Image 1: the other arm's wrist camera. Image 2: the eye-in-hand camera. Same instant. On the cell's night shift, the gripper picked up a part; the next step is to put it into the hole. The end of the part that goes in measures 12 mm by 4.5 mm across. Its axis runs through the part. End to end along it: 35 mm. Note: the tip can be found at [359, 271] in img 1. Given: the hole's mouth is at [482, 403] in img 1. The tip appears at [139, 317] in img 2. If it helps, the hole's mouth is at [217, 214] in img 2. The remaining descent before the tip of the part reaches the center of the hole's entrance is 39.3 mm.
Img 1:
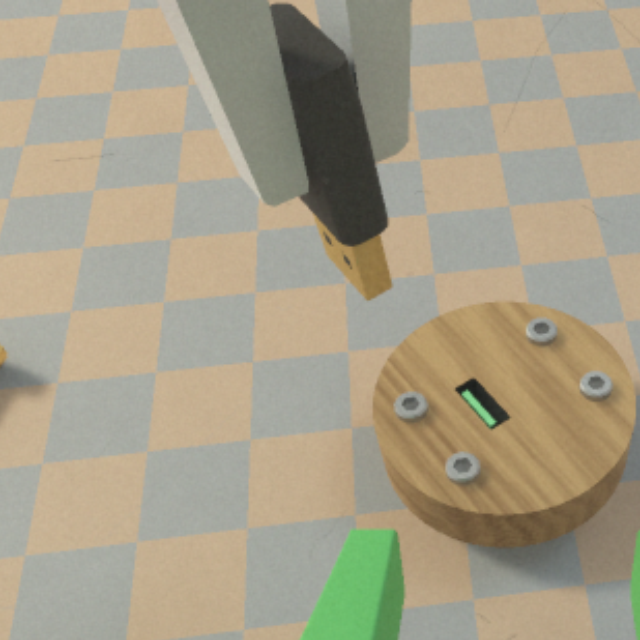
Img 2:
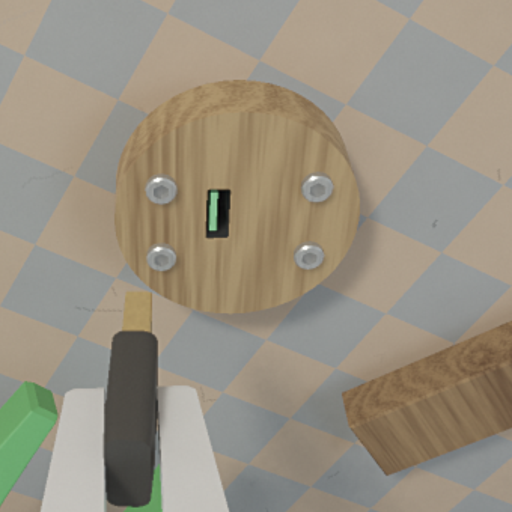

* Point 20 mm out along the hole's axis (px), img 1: [477, 333]
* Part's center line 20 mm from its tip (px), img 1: [325, 157]
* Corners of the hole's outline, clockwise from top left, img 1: [453, 388], [474, 376], [511, 417], [490, 430]
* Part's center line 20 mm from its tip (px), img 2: [133, 400]
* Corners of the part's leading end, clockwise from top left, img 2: [125, 290], [152, 290], [152, 342], [127, 342]
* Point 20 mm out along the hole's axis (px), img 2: [224, 273]
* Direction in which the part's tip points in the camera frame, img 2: [0.05, -0.64, 0.76]
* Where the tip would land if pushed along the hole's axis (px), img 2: [139, 191]
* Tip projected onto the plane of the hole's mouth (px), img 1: [395, 424]
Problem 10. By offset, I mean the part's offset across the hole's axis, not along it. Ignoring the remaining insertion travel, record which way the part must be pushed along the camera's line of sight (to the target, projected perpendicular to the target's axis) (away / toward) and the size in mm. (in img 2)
Away, 6.7 mm
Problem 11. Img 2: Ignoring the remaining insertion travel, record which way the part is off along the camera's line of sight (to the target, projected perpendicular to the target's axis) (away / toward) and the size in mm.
Toward, 6.7 mm
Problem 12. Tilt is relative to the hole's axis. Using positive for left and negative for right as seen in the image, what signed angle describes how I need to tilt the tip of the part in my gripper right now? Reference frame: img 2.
3°
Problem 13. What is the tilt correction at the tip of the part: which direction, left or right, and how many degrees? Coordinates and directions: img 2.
Left, 3°
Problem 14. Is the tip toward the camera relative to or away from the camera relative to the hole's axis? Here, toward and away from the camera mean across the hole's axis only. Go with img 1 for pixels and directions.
Toward
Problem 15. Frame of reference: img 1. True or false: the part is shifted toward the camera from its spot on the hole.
True
